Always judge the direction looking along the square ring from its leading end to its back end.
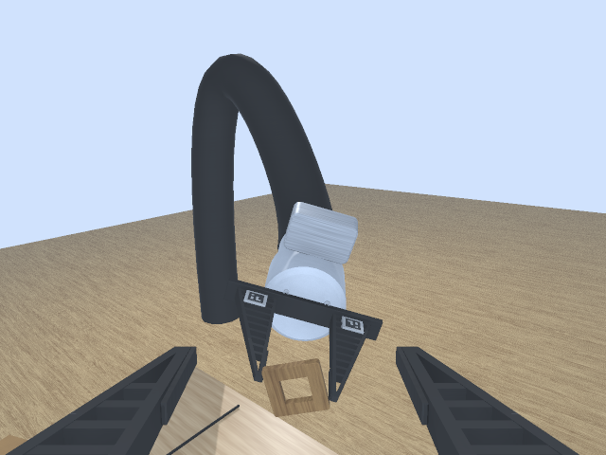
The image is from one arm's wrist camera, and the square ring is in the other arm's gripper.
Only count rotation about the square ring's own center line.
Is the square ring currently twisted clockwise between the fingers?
no
